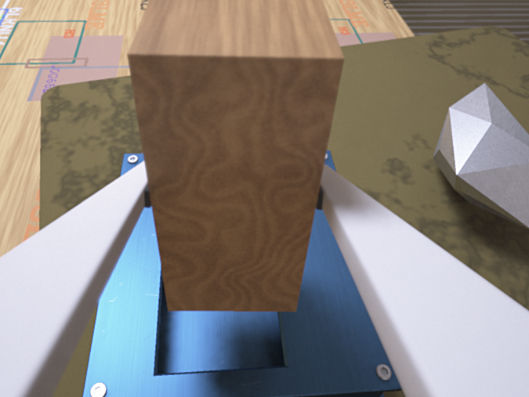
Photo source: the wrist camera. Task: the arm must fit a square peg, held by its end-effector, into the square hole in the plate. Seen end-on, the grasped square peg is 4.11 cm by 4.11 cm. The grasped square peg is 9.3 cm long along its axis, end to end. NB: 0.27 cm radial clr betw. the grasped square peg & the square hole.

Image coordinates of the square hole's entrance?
(219, 305)

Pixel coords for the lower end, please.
(233, 256)

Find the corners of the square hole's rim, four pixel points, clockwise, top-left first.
(163, 256), (270, 251), (285, 364), (156, 373)

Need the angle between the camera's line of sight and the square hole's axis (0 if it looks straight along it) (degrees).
25

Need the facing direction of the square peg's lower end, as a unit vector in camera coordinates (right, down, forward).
[-0.03, 0.78, 0.63]

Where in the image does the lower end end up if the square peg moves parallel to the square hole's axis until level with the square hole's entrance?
(230, 297)

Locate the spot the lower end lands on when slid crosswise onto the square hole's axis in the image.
(220, 265)

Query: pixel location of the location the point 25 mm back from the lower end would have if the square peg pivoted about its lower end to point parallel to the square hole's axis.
(236, 215)

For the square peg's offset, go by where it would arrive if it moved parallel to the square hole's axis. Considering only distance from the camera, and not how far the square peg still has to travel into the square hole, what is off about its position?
It is too far from the camera

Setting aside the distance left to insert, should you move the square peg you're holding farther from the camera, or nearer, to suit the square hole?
Nearer

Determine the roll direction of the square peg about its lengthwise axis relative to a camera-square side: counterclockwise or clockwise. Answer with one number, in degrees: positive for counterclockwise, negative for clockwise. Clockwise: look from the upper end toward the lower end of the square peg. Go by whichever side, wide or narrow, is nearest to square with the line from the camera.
0

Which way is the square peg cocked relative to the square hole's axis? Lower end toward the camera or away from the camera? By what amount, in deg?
4° toward

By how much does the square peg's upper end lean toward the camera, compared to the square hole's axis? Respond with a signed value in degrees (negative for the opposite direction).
-4

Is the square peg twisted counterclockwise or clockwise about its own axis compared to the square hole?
Clockwise

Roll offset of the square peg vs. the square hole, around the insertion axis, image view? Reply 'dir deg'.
cw 4

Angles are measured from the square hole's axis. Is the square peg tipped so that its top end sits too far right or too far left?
left

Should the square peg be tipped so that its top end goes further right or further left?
right
